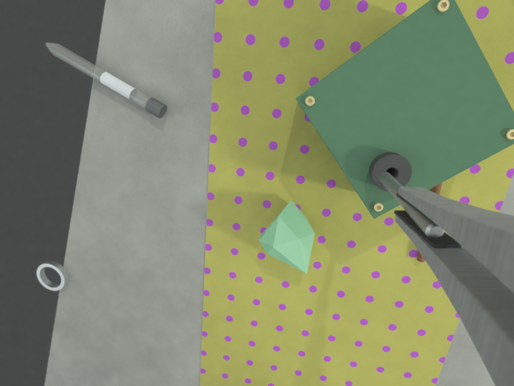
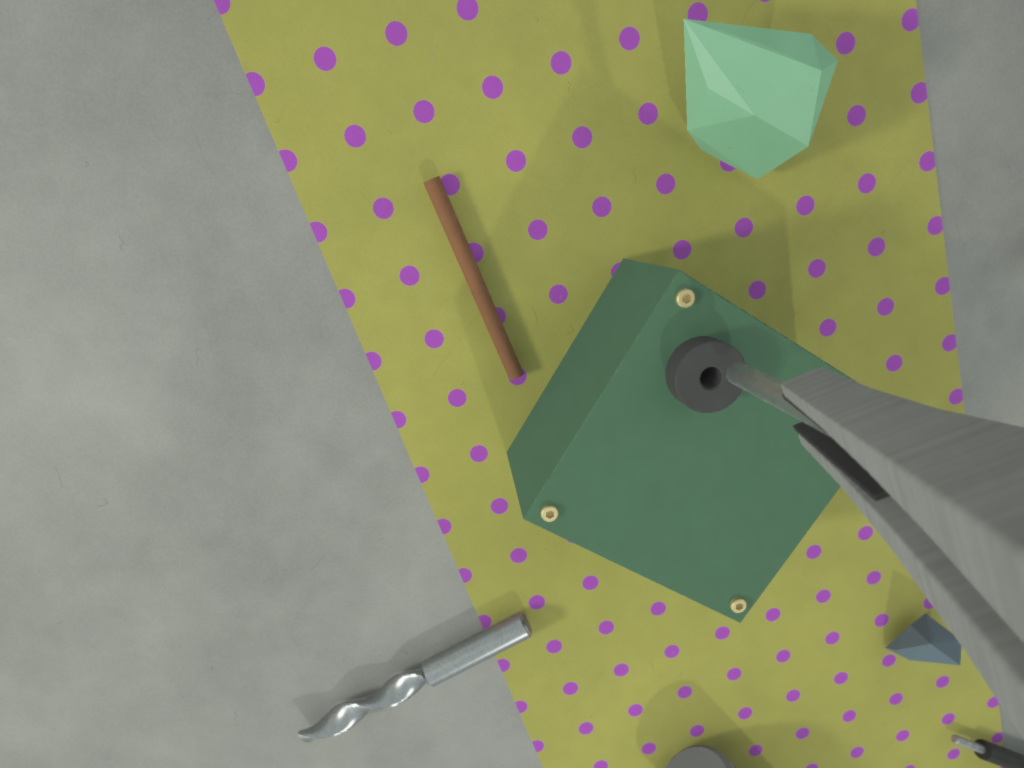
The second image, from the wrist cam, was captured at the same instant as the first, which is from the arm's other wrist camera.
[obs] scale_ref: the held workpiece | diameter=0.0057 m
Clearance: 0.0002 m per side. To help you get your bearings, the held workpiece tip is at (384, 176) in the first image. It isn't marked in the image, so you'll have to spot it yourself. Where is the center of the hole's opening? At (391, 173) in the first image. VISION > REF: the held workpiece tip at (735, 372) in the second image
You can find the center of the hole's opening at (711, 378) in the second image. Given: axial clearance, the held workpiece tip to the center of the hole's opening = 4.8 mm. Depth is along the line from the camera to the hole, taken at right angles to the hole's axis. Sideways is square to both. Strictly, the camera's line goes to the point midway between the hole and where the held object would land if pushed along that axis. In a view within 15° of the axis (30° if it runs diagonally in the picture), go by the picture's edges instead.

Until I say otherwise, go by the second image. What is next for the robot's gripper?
Swing the held workpiece's rear end 4° farther from the camera, pivoting on its tip. Move the held workpiece 4 mm down in the image and 2 mm closer to the camera. Then push it straight in.

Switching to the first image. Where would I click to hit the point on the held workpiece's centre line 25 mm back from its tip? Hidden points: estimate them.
(400, 194)

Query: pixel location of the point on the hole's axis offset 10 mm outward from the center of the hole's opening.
(397, 178)

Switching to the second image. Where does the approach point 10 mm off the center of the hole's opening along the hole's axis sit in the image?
(728, 388)

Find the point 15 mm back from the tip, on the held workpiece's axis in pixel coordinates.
(762, 385)

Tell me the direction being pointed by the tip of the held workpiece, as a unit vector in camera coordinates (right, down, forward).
[-0.05, -0.23, 0.97]

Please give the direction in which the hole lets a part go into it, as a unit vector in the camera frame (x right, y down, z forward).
[-0.10, -0.26, 0.96]

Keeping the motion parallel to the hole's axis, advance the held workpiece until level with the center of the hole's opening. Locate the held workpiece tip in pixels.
(726, 368)

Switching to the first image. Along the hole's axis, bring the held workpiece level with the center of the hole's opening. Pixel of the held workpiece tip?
(382, 174)
